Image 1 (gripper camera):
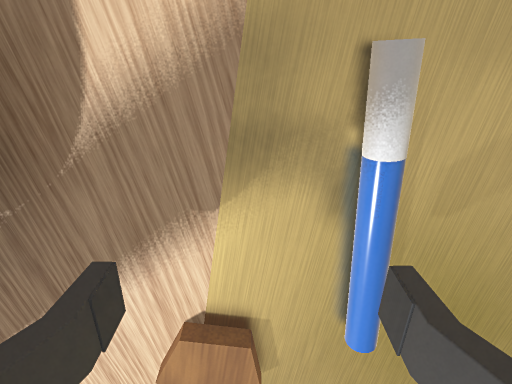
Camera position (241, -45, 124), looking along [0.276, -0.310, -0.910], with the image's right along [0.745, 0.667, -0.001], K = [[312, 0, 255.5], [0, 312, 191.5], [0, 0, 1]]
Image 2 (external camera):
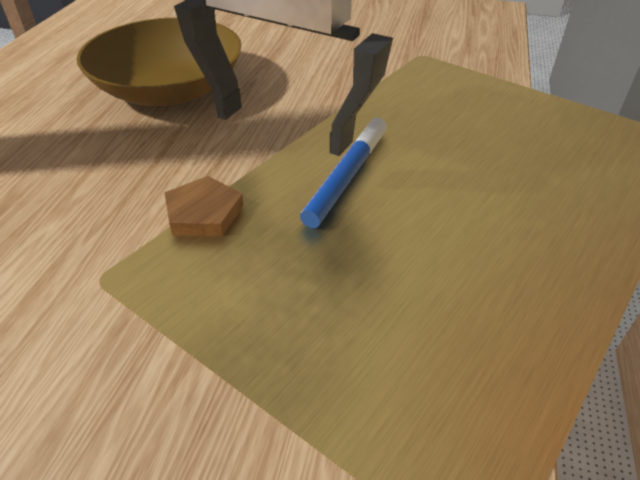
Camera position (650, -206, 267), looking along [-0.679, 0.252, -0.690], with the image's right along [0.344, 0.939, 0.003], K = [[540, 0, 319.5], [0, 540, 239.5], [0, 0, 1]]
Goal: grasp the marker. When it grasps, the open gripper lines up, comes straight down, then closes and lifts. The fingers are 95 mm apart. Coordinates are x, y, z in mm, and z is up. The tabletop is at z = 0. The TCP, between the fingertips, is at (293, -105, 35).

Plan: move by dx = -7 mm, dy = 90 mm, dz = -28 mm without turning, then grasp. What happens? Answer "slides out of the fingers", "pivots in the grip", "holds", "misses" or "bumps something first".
holds

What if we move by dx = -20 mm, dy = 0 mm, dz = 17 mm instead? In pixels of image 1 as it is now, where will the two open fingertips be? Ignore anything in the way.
(39, 291) and (360, 295)

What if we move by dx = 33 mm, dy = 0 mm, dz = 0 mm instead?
(194, 330) and (436, 333)
